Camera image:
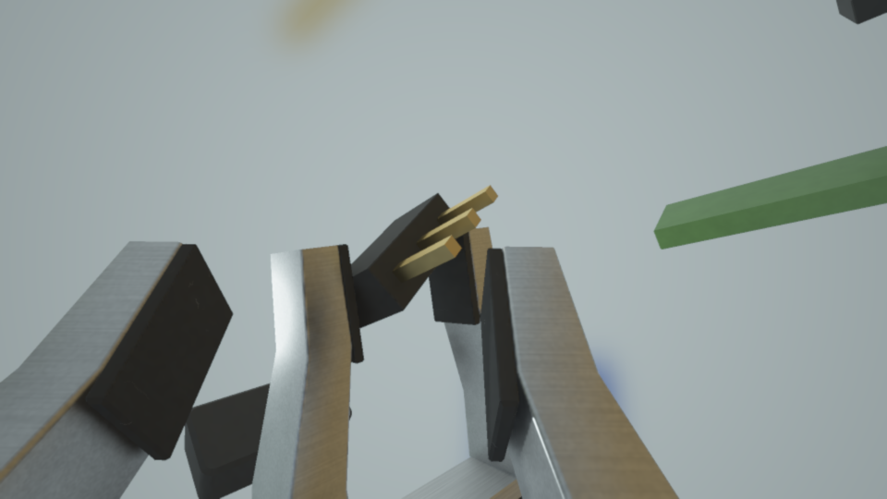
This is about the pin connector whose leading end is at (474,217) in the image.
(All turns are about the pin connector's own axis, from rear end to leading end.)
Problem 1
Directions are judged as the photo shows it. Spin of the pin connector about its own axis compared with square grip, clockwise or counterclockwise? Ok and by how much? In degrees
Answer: counterclockwise, 31 deg

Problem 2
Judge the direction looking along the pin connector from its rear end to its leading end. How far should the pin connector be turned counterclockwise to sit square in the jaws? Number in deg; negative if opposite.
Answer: +31

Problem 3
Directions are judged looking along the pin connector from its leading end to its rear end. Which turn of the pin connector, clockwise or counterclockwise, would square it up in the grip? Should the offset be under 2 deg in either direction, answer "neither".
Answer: clockwise
